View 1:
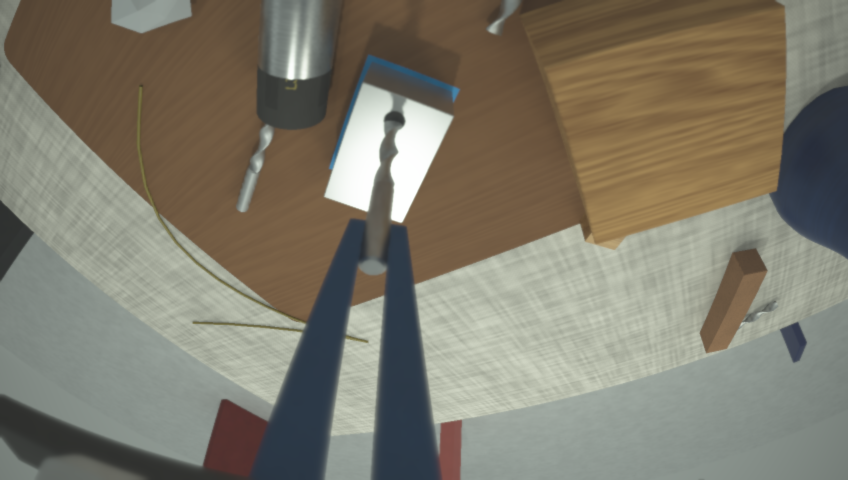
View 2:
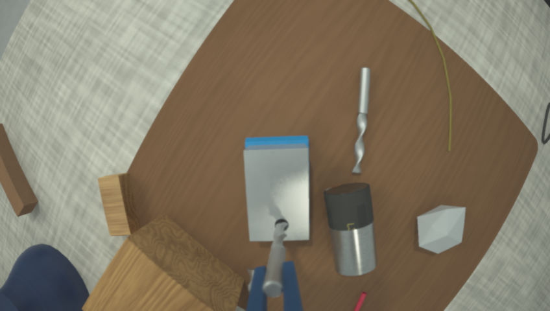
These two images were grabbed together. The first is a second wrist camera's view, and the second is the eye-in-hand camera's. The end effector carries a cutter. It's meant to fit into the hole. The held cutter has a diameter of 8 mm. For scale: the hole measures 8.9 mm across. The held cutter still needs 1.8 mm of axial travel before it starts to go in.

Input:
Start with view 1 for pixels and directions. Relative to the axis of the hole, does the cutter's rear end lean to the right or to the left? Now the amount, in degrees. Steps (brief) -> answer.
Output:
Leading end at (393, 124)
50 mm back along its center line: (381, 201)
If it were straight, that would be at (379, 192)
The difference has a component of 3.6 px to the right
At about 3.09 px/mm, that's 3.6 / 3.09 = 1.2 mm
Its rear end leans asin(1.2 / 50) = 1° that way, so its leading end points to the left
Final answer: 1° right
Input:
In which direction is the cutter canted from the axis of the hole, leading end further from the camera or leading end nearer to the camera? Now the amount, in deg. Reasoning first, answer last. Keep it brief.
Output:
If it were straight, the cutter would be seen about 26° from end-on
It's seen about 30° from end-on
Its rear end leans 30 - 26 = 4° further from the camera, so its leading end points nearer to the camera
Final answer: 4° nearer
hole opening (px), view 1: (394, 121)
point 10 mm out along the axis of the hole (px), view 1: (392, 131)
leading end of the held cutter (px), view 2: (281, 225)
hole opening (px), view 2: (281, 225)
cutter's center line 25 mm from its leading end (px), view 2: (279, 239)
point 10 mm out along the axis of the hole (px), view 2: (281, 231)
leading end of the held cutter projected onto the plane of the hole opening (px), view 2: (281, 224)
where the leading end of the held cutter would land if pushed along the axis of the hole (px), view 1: (393, 122)
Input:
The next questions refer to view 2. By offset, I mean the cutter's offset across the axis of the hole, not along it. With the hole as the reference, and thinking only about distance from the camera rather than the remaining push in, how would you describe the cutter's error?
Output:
Closer to the camera than the target
